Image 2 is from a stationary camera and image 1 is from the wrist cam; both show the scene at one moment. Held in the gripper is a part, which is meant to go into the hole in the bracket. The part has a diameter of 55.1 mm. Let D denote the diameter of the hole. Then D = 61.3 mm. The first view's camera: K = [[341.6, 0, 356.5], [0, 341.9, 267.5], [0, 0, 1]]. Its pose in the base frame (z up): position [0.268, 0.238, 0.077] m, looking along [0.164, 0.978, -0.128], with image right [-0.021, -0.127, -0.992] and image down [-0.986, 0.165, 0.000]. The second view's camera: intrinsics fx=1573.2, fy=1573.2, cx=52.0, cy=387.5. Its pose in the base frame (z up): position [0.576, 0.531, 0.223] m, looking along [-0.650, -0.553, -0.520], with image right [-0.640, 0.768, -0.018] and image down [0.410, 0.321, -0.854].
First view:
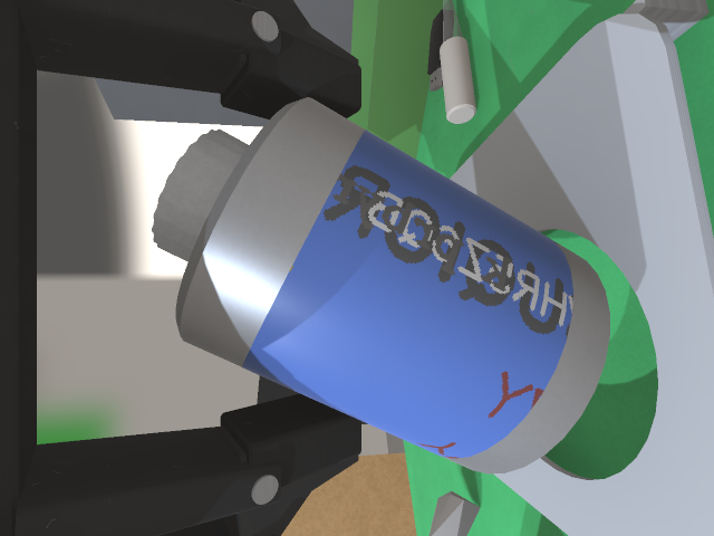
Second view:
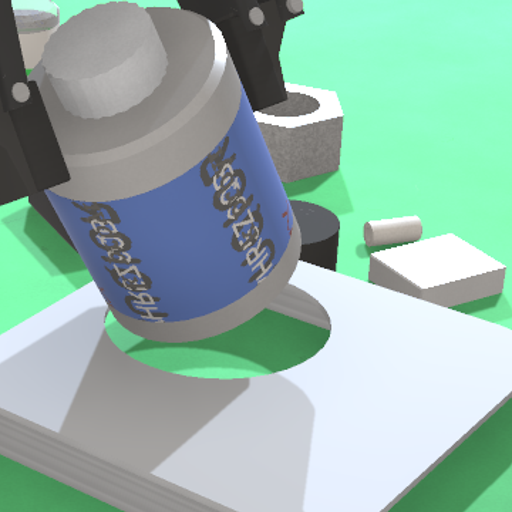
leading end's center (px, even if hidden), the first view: (506, 352)
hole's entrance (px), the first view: (542, 344)
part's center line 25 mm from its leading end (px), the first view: (419, 306)
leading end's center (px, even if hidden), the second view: (203, 268)
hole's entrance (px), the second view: (217, 320)
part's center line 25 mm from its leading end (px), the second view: (173, 203)
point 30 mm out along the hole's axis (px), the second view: (221, 220)
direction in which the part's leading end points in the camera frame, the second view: [0.38, 0.61, 0.69]
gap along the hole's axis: 13.8 mm
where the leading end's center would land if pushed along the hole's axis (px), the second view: (202, 313)
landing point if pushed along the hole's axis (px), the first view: (558, 350)

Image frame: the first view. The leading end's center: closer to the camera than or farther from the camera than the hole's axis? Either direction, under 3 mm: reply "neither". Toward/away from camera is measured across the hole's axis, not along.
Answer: closer

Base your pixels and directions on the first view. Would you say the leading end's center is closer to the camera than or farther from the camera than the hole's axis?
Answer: closer

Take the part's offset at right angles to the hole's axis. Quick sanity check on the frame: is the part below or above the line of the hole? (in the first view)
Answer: Below

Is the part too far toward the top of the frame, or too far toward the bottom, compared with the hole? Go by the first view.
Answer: Too far toward the bottom

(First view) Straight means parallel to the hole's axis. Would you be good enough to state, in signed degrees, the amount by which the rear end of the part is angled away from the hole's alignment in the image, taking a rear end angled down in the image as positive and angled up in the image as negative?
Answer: -25.8°

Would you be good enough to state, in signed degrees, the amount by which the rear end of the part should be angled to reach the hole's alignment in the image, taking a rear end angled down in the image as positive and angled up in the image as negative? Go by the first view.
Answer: +25.8°

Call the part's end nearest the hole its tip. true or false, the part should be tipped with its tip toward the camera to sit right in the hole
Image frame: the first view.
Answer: true

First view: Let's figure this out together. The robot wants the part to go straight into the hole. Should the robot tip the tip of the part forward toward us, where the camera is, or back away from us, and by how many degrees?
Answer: Forward toward us, 9.1 degrees.

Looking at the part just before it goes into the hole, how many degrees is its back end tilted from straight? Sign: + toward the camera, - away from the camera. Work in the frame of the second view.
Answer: +19.2°
